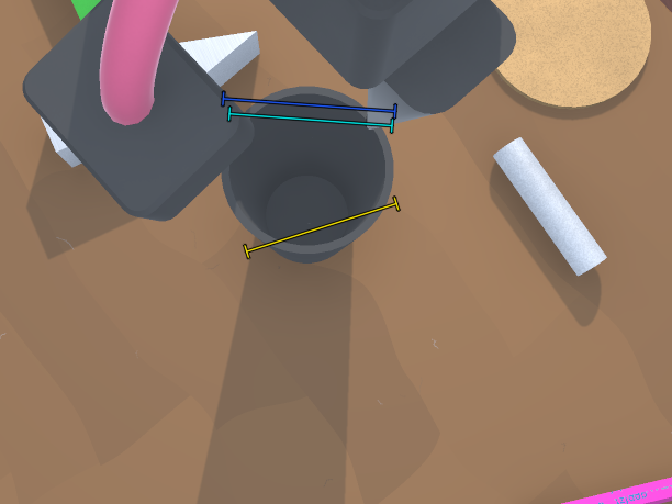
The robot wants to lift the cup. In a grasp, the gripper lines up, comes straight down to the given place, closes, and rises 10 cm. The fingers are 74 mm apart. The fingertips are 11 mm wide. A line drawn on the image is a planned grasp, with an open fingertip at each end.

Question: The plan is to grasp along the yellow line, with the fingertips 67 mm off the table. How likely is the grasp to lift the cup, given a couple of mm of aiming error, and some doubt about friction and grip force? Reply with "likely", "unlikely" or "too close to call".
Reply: likely
